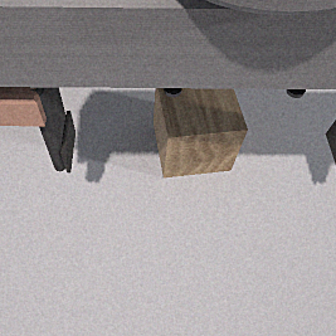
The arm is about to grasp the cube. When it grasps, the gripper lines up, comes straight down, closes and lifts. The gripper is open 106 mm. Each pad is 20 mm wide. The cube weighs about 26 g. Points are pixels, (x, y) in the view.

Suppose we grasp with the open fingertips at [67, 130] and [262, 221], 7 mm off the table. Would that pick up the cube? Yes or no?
No
